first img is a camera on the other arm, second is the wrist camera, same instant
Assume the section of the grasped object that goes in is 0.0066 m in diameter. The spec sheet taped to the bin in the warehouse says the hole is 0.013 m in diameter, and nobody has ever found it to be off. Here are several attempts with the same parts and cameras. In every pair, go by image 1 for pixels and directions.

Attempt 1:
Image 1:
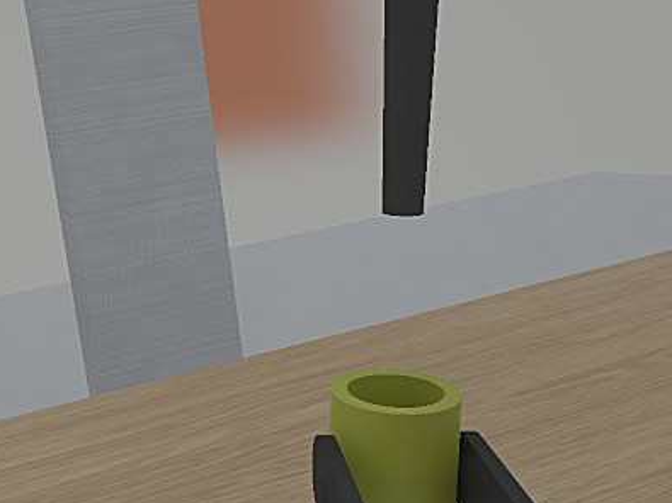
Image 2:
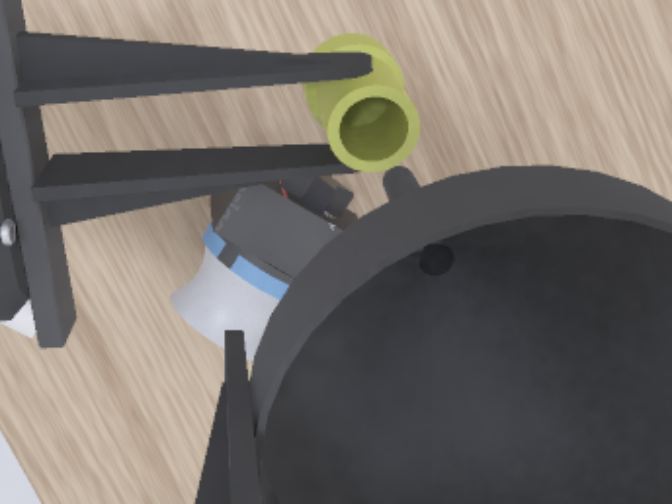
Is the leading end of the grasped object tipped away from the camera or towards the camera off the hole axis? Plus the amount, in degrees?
0°
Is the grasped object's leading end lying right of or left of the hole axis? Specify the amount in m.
0.0000 m
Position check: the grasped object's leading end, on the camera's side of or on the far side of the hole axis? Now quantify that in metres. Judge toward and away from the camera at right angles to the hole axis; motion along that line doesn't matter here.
0.0000 m
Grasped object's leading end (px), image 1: [402, 213]
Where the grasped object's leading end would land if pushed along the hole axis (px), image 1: [395, 390]
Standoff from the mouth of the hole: 0.0244 m

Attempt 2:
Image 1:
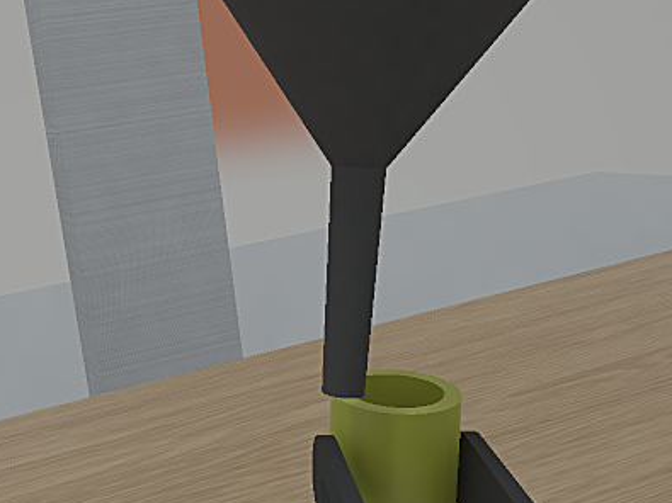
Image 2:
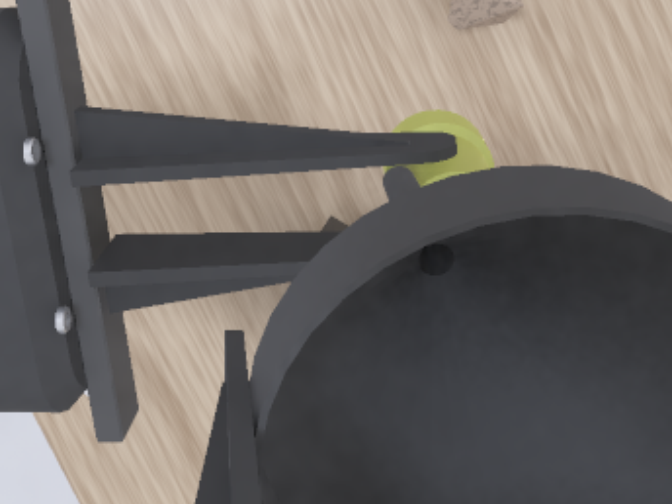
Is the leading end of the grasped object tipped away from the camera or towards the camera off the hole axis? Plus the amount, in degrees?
Towards, 6°
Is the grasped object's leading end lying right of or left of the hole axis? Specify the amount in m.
Left, 0.0066 m
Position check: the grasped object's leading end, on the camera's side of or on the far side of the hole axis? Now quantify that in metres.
Camera's side, 0.0115 m
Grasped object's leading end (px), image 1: [343, 392]
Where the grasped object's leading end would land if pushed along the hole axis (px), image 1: [342, 418]
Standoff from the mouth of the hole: 0.0034 m

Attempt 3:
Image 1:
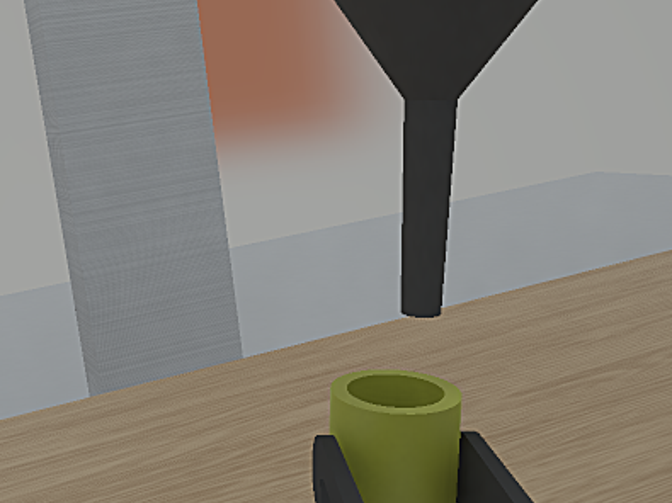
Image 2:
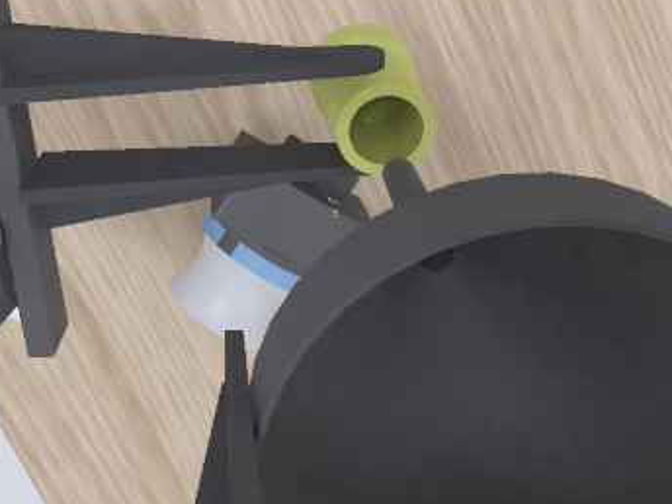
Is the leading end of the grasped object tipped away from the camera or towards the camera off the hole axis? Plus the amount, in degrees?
0°
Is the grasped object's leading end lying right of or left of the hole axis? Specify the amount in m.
Right, 0.0029 m
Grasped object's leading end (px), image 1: [420, 312]
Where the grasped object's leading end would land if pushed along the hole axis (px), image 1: [417, 390]
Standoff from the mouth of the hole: 0.0109 m
